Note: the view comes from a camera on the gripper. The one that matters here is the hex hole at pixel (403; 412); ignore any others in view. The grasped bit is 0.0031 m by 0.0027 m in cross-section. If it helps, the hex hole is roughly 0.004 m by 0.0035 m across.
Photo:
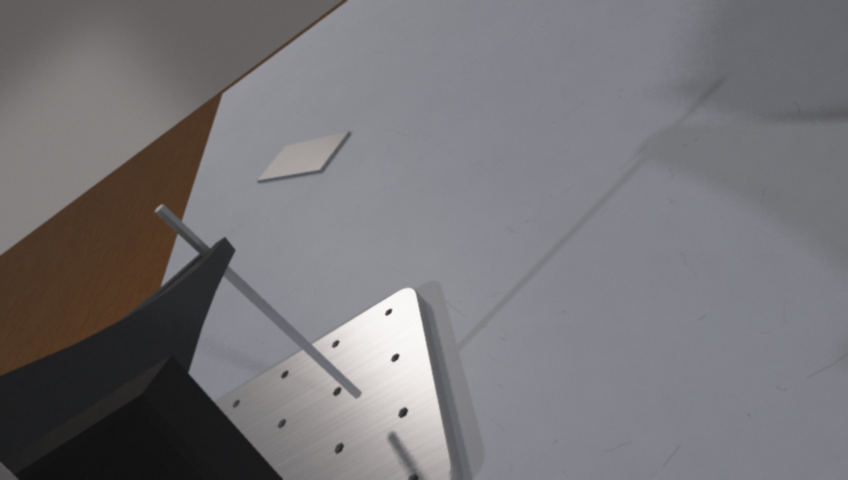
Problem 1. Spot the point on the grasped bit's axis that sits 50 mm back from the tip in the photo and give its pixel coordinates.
(249,293)

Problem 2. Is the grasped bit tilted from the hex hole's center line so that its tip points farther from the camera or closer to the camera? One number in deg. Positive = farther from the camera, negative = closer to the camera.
-1

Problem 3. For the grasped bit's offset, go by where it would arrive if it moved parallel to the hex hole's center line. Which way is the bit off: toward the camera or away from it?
Away from the camera, 10.1 mm.

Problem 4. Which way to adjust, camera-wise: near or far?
Near.

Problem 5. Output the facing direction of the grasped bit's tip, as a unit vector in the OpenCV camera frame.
[0.53, 0.68, 0.51]

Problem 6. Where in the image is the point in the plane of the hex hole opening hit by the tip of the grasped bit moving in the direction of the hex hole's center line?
(376,411)

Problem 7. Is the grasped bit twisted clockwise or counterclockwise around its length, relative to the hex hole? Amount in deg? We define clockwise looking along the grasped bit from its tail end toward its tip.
Can't tell exactly from this view: somewhere between 15 degrees clockwise and 19 degrees counterclockwise. I'd look again from closer, or from another side.

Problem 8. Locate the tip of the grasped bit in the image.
(358,395)

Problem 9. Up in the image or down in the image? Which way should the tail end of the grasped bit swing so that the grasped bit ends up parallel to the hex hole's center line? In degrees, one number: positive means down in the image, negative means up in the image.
1

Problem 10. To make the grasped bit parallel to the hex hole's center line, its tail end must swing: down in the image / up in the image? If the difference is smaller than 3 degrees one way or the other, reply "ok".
ok
